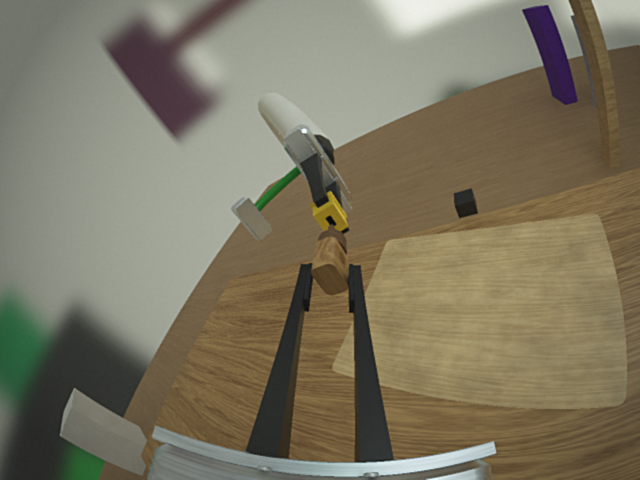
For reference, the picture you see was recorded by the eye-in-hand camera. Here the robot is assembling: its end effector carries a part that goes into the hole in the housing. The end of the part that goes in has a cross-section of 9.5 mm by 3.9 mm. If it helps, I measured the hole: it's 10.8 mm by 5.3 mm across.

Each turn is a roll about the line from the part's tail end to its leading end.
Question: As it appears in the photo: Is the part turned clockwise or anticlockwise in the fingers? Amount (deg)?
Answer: 27° anticlockwise
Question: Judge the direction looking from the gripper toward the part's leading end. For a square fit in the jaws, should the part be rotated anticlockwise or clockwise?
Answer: clockwise
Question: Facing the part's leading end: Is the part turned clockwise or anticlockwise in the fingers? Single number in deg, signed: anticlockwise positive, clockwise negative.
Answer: -27
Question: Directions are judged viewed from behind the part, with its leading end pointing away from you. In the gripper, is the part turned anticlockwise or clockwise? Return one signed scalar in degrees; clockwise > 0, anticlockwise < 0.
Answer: -27
